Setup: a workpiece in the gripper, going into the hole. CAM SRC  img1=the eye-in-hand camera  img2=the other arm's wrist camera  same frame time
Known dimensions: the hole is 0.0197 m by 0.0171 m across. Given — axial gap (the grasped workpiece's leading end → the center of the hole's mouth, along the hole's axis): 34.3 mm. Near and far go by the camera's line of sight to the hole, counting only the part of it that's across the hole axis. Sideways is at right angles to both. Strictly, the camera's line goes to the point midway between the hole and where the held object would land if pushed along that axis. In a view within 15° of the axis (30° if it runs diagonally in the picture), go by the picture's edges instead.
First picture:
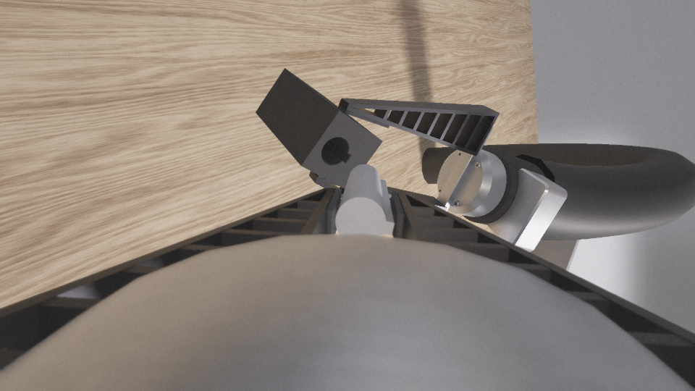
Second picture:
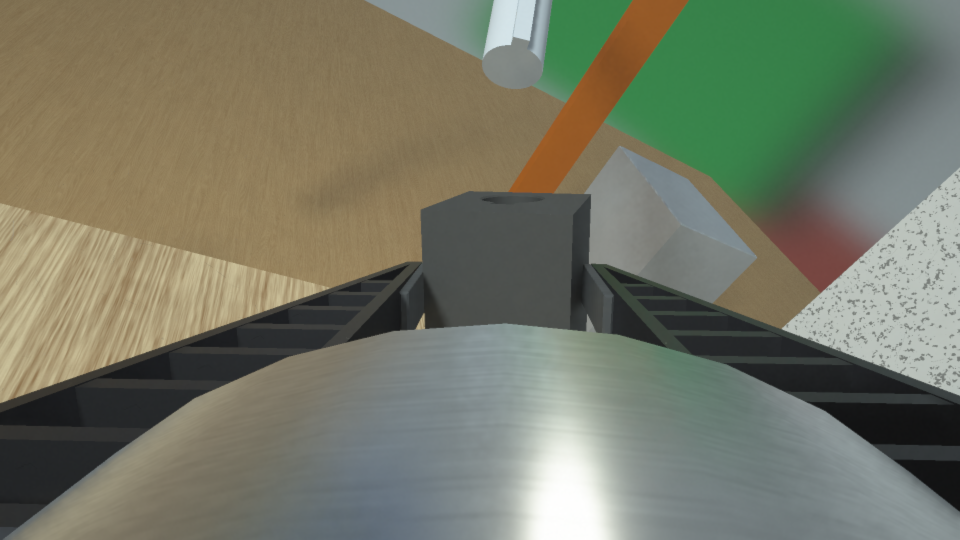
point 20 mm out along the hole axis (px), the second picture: [512, 124]
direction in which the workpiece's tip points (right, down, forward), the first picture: [0.04, -0.19, 0.98]
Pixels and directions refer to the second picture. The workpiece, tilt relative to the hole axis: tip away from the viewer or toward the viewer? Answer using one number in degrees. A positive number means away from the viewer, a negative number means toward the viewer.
-37
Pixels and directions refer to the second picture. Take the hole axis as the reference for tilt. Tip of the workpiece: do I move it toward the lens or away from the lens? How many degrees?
Away from the lens, 37°
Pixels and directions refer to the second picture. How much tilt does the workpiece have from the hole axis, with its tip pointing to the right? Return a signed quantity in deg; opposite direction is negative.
-7
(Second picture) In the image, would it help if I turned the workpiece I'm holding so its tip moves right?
Yes
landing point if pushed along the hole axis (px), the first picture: [334, 151]
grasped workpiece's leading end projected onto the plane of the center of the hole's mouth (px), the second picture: [512, 198]
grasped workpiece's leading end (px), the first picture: [364, 179]
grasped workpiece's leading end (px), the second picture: [512, 68]
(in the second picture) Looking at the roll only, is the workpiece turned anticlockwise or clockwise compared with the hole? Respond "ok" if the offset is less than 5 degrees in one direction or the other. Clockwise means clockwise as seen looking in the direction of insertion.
anticlockwise
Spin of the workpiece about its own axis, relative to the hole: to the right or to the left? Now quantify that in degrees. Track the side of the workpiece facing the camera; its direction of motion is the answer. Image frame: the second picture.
24 degrees right
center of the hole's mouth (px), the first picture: [335, 151]
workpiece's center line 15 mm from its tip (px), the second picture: [519, 25]
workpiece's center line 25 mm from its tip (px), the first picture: [363, 188]
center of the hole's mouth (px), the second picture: [512, 198]
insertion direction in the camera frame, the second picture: [0.01, 0.97, 0.24]
